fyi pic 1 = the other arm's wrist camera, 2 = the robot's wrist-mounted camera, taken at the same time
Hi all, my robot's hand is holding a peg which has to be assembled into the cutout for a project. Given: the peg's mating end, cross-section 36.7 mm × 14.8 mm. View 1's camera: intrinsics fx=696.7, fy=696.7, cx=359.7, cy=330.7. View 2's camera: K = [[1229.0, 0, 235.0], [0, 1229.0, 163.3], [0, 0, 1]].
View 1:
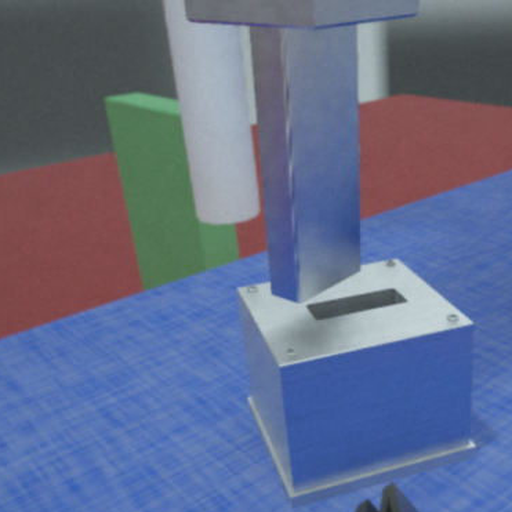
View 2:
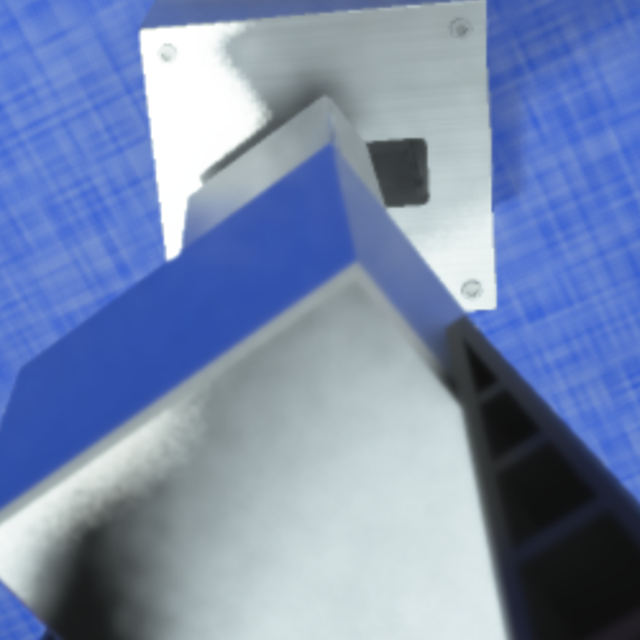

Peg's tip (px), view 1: x=317, y=281
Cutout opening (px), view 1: x=356, y=303
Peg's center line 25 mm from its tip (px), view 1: x=314, y=217
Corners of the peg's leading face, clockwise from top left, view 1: x=269, y=294, x=332, y=261, x=362, y=270, x=300, y=304
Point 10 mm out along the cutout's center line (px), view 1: x=355, y=279
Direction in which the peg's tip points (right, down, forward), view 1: [0.01, 0.88, 0.48]
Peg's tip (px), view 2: x=275, y=174
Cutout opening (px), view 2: x=340, y=178
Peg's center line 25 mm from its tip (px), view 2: x=278, y=218
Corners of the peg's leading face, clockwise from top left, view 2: x=182, y=199, x=326, y=93, x=370, y=148, x=227, y=251
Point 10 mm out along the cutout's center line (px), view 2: x=343, y=193
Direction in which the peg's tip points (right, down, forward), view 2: [0.01, -0.32, 0.95]
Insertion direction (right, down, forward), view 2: [0.03, -0.30, 0.95]
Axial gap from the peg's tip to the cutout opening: 9.6 mm
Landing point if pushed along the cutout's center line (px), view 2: x=275, y=160
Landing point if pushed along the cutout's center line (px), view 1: x=319, y=304
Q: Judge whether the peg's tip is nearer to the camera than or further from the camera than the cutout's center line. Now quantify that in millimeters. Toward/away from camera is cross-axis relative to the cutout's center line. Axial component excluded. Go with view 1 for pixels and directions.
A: 0.9 mm further
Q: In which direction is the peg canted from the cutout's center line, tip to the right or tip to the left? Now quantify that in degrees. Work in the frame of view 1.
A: 2 deg left
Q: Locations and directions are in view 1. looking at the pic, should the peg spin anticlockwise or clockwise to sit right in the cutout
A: clockwise
